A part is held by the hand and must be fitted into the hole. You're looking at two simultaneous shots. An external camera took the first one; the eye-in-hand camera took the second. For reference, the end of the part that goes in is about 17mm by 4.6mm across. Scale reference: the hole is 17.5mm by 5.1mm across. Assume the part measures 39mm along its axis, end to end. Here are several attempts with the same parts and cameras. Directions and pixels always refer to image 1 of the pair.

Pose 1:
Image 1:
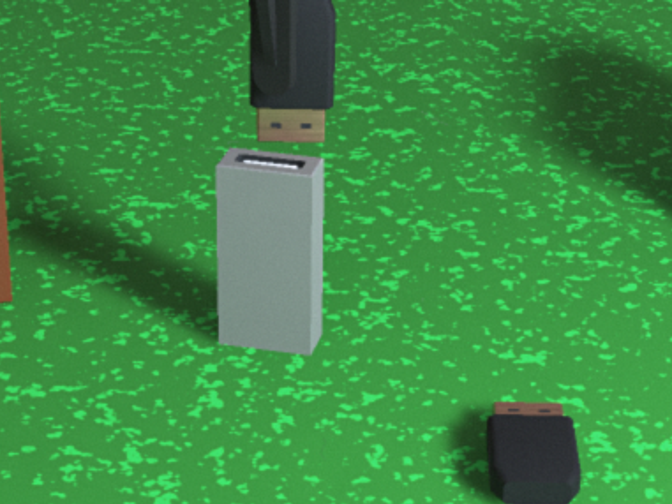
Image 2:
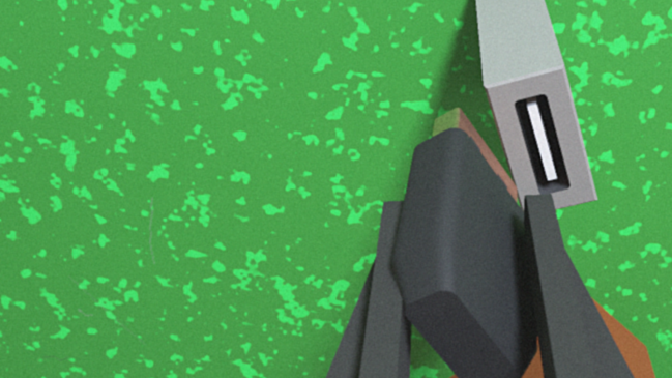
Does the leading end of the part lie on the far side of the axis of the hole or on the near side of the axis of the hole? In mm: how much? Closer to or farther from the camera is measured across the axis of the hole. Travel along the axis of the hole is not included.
Far side, 8.9 mm
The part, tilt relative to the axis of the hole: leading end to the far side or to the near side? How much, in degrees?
Near side, 4°
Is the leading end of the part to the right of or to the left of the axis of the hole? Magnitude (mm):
Right, 5.0 mm
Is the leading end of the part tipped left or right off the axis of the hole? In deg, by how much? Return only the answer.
Left, 1°
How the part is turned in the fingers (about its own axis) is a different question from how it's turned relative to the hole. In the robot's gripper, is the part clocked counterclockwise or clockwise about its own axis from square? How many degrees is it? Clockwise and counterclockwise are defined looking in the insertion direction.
Counterclockwise, 30°

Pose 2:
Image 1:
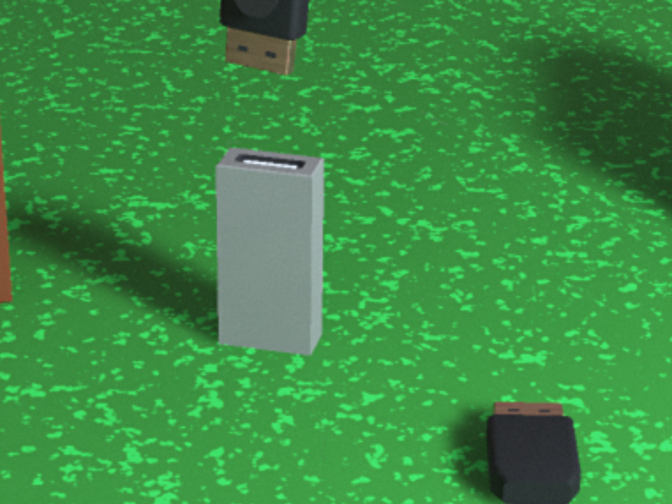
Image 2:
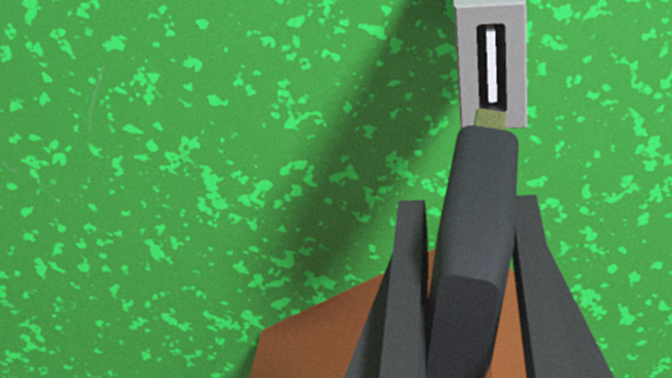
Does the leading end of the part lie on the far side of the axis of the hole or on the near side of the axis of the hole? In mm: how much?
Far side, 3.5 mm
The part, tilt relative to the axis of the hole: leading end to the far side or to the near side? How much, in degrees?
Near side, 5°
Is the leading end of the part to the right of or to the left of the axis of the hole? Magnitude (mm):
Left, 2.7 mm
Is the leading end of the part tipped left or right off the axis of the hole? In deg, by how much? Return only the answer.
Left, 5°
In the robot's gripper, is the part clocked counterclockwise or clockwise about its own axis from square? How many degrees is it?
Clockwise, 10°

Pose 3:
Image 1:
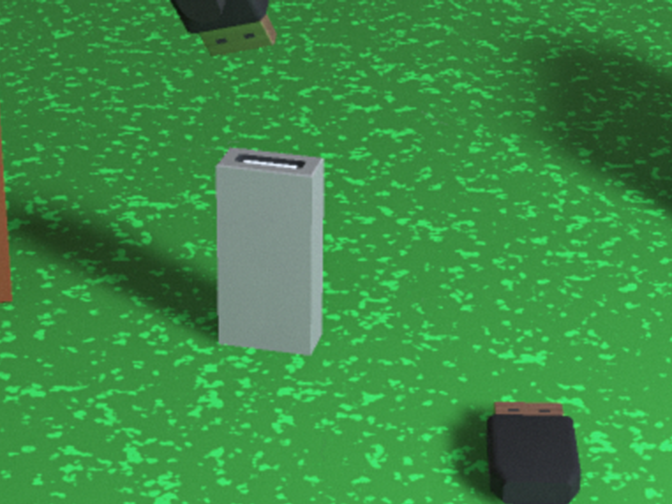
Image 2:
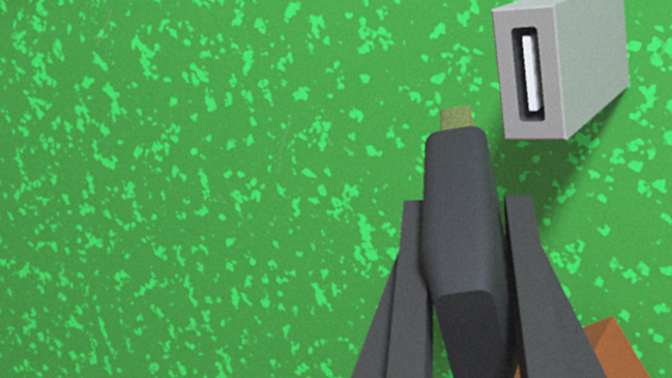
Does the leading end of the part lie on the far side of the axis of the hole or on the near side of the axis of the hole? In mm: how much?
Far side, 2.0 mm
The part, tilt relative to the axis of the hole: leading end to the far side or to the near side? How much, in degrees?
Far side, 18°
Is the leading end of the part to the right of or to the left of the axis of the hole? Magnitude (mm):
Left, 6.3 mm
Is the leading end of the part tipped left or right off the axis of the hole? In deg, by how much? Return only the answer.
Right, 23°
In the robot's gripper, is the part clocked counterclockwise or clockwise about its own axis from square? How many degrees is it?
Counterclockwise, 8°

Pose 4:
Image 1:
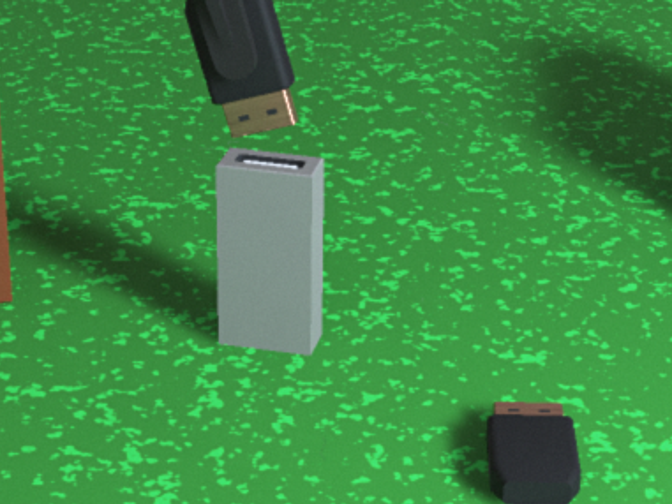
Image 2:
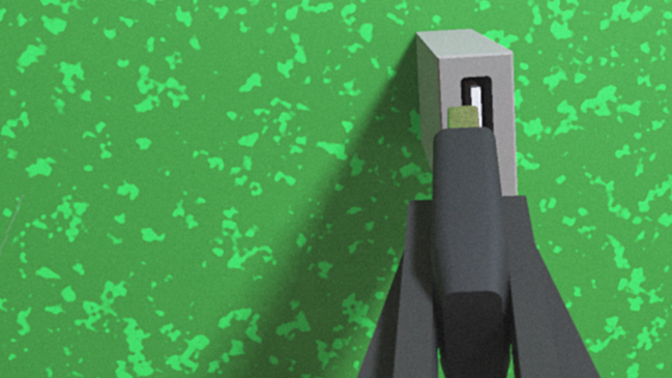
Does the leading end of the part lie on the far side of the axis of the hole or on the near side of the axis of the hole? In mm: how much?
Far side, 3.5 mm
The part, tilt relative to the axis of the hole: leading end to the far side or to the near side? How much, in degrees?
Near side, 11°
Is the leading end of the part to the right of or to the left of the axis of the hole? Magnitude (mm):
Left, 1.2 mm
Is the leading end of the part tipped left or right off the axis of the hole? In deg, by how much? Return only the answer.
Right, 16°
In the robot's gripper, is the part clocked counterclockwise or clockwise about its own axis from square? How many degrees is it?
0°
